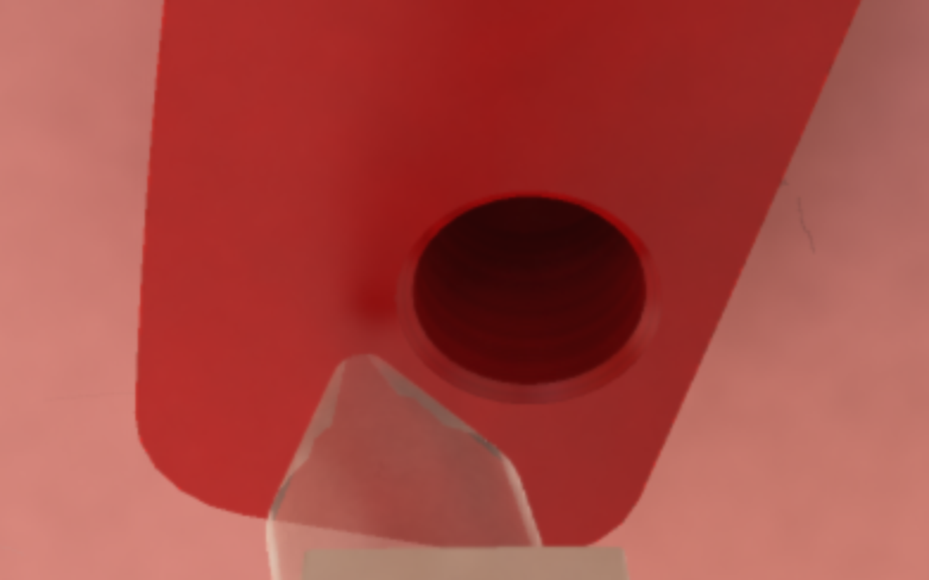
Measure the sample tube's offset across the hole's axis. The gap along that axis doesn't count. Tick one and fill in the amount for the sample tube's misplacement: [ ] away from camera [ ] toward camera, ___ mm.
Away from camera, 5.2 mm
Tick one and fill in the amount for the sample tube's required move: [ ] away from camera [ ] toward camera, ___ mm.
Toward camera, 5.2 mm
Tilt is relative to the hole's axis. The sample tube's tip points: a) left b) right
a
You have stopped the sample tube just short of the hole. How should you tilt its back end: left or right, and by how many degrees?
Left, 14°
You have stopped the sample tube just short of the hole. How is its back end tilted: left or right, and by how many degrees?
Right, 14°
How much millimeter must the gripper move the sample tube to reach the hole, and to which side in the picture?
13.9 mm to the right
